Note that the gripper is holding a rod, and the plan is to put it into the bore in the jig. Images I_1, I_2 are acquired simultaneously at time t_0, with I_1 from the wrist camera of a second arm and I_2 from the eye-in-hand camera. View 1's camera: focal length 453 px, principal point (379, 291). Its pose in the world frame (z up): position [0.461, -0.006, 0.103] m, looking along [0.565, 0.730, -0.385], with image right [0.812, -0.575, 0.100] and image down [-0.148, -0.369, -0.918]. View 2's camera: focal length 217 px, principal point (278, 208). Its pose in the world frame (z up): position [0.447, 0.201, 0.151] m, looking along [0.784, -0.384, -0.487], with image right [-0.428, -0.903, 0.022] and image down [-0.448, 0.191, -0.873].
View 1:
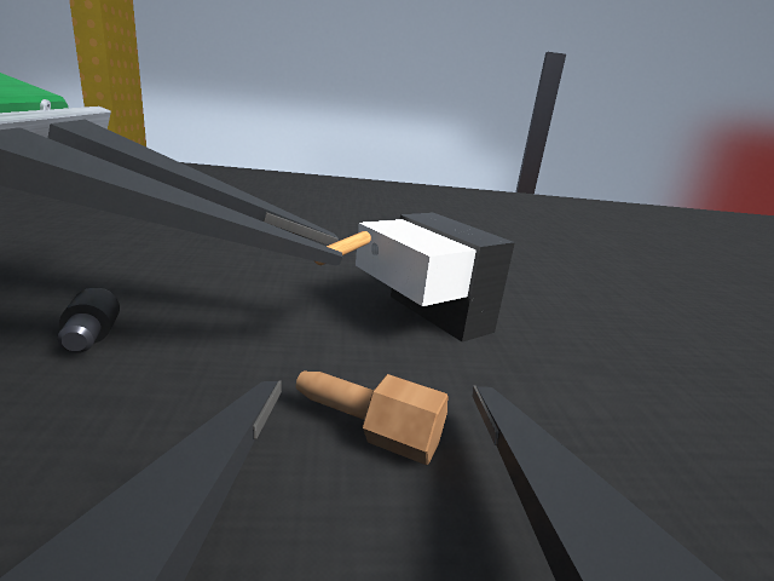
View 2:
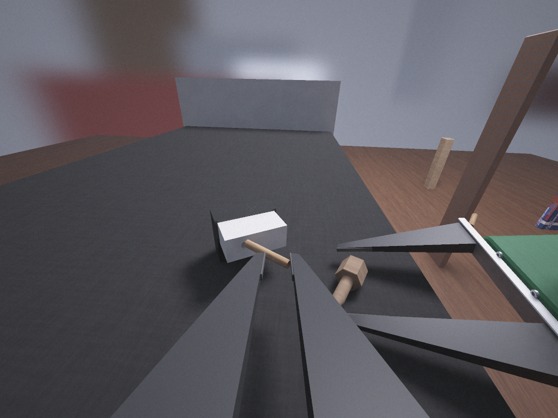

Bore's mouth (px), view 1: (374, 249)
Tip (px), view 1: (364, 237)
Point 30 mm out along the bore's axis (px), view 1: (320, 255)
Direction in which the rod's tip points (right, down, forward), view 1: [0.43, -0.30, 0.85]
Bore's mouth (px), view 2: (244, 245)
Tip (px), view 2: (246, 243)
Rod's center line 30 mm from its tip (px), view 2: (277, 258)
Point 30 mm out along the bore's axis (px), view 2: (257, 269)
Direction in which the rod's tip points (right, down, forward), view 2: [-0.81, -0.30, 0.50]
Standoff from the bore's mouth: 0.65 cm
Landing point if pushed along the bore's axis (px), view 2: (244, 238)
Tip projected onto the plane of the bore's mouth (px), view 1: (376, 236)
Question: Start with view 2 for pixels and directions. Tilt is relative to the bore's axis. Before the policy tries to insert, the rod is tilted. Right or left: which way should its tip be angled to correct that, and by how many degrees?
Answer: Right, 27.4 degrees
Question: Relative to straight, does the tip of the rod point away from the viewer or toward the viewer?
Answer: toward
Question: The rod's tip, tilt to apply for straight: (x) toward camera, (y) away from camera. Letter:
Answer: y
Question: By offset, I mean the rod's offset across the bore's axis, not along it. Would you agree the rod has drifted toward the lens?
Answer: Yes
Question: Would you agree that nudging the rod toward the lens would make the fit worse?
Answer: Yes
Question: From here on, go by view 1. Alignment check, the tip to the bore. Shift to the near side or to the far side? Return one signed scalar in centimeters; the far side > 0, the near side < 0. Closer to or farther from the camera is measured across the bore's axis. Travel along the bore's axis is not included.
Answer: 0.22
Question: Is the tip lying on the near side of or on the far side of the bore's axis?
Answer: Near side
